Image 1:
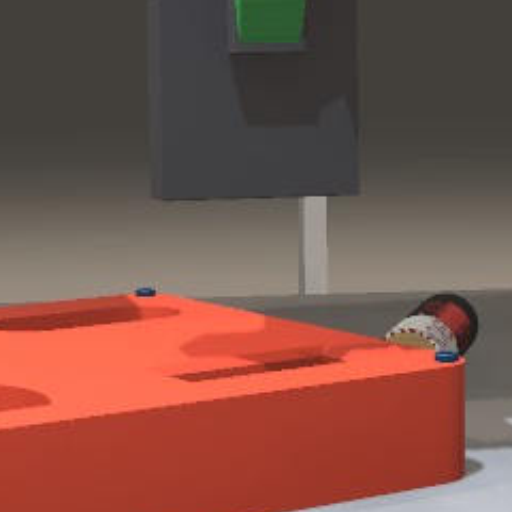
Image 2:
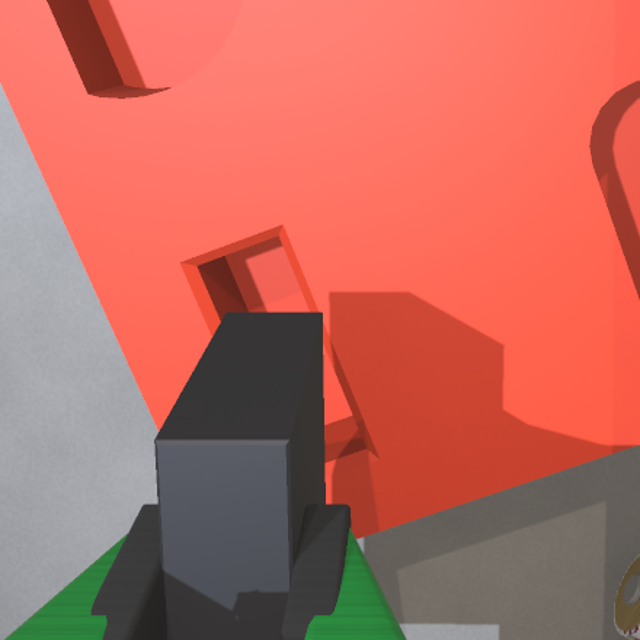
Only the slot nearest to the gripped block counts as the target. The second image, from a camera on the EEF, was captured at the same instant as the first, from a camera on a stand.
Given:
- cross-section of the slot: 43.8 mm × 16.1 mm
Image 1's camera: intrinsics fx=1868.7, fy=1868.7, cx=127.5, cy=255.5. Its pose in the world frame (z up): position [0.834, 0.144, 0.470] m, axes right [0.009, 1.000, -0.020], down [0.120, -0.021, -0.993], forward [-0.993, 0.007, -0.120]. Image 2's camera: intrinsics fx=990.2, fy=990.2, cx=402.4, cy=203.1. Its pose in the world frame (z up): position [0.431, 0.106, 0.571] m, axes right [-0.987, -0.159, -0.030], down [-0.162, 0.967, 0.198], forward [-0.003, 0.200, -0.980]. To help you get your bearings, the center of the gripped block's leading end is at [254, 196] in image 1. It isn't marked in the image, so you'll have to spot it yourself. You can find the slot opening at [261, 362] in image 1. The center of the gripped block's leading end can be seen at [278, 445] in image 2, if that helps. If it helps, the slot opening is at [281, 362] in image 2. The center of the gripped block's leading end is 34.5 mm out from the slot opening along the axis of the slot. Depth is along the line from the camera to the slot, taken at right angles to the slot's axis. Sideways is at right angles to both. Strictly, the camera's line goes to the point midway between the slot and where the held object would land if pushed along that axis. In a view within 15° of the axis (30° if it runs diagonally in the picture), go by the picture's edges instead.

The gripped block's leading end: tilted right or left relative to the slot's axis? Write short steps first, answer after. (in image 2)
Leading end at [278, 445]
30 mm back along its center line: [247, 557]
If it were straight, that would be at [239, 556]
The difference has a component of 7.3 px right
At about 8.43 px/mm, that's 7.3 / 8.43 = 0.9 mm
Its back end leans asin(0.9 / 30) = 2° that way, so its leading end points left
Final answer: left
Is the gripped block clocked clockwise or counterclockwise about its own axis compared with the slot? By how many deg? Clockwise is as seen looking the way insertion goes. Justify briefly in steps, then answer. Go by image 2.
Across its leading end, its midline runs from [231, 445] to [325, 445]
Matched to the slot, that would run from [235, 460] to [321, 429]
So it's rolled about 21° clockwise
Final answer: clockwise, 21 deg
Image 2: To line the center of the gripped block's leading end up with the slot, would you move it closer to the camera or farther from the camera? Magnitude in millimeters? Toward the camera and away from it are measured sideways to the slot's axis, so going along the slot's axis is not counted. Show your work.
Image 2: leading end at [278, 445], slot at [281, 362]
Image 1: leading end at [254, 196], slot at [261, 362]
Let g be the gap along the axis, d the offset away from image 2's camera, and s the offset to the right in image 2
s ≈ 4.4 mm
In image 2 it looks 11.3 mm out along the axis: 0.38 g + 0.93 d - 0.03 s = 11.3
In image 1 it looks 34.8 mm out along the axis: 0.98 g - 0.02 d + 0.18 s = 34.8
Solving: g = 34.7 mm, d = -1.9 mm
Final answer: farther, 1.9 mm
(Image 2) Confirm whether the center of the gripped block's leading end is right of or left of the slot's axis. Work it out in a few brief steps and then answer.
Leading end at [278, 445], slot at [281, 362]
Gap along the axis ≈ 34.5 mm
Pushed straight in, it lands at [307, 362]
Its miss has a component of 24.0 px right
Scale that way ≈ 5.48 px/mm
Offset = 24.0 / 5.48 = 4.4 mm
Final answer: right
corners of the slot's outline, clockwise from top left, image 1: [152, 368], [323, 346], [368, 356], [194, 380]
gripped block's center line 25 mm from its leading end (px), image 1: [252, 76]
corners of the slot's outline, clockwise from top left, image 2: [194, 268], [276, 238], [366, 453], [285, 480]
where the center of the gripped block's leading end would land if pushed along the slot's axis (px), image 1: [256, 358]
